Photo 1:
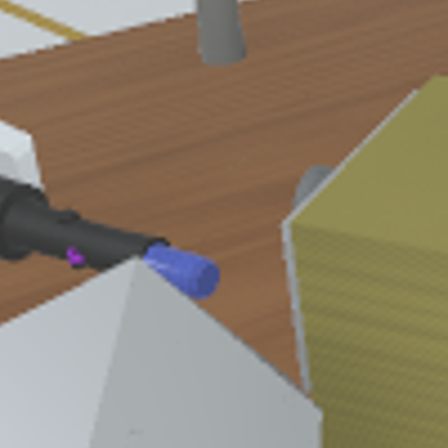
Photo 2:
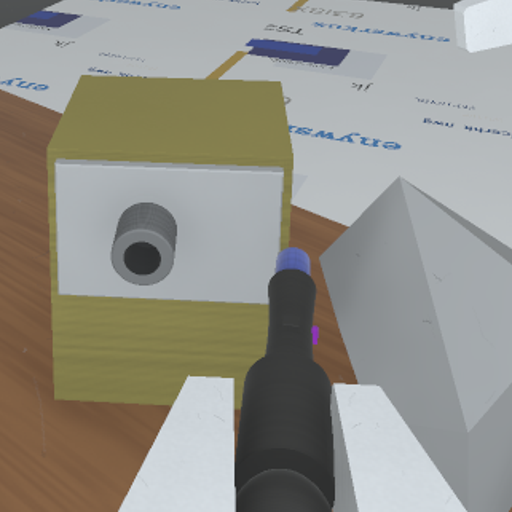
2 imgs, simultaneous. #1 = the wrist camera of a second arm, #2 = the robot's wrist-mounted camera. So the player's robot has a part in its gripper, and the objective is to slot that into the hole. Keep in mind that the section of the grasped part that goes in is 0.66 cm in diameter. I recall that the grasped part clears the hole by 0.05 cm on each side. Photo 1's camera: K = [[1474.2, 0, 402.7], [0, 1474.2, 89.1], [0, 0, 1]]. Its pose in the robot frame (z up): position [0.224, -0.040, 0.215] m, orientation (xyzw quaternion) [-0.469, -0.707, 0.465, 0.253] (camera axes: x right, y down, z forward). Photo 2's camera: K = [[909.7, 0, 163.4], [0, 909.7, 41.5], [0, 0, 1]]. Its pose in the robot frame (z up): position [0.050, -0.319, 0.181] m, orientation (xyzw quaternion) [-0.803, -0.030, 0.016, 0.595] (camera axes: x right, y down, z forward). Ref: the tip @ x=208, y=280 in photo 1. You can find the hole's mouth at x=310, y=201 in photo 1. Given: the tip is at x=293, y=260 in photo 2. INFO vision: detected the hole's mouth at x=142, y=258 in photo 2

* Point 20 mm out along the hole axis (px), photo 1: x=212, y=183
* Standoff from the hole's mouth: 2 mm
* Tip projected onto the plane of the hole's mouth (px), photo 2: x=292, y=255
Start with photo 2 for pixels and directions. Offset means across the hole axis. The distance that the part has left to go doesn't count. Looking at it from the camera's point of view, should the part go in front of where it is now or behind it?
behind
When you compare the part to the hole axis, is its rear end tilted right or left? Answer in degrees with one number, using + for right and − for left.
-5
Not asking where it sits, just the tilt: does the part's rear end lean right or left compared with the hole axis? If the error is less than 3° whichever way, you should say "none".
Left
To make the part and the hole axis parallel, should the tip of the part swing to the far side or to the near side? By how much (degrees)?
1° to the near side
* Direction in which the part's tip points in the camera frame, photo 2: [0.16, -0.27, 0.95]
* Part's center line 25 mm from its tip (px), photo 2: x=290, y=334
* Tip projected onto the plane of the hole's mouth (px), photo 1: x=217, y=282
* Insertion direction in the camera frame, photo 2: [0.07, -0.29, 0.95]
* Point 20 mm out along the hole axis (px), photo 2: x=132, y=316
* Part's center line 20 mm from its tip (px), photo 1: x=111, y=250
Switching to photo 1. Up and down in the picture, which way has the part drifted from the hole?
Down
